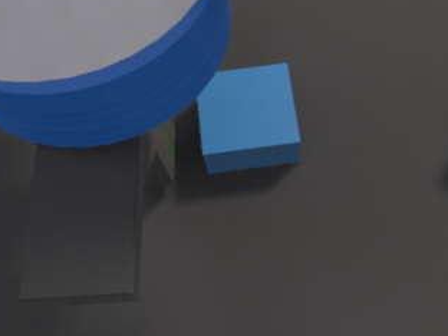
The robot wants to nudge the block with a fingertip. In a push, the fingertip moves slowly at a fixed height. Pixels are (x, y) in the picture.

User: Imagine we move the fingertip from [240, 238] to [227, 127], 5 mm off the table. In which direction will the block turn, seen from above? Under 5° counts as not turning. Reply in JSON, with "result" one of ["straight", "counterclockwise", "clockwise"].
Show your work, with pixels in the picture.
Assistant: In the picture, it goes mostly up.
The center of mass is at [247, 118]. Projected to the push's height, it's at [248, 122].
The push's line passes left of the center of mass.
Pushing up, left of the center of mass, turns it clockwise.
Answer: {"result": "clockwise"}
